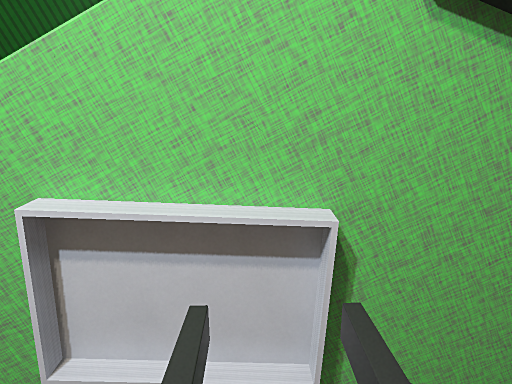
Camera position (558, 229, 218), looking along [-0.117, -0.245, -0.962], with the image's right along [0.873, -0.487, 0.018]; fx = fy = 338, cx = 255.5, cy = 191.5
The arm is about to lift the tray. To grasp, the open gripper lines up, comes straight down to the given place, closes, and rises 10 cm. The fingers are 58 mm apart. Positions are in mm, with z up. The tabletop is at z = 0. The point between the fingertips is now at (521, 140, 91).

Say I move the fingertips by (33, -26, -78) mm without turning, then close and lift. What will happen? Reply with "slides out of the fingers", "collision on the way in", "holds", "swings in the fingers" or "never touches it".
holds
